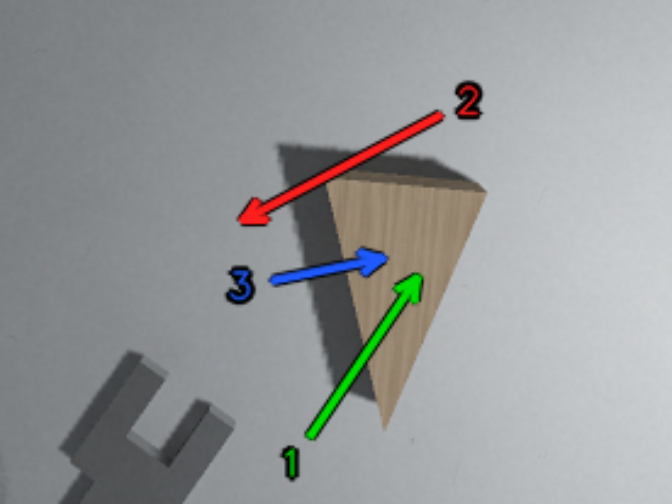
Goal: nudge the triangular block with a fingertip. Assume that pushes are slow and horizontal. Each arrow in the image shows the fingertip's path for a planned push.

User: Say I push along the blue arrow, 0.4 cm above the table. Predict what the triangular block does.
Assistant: It slides along with almost no turn.
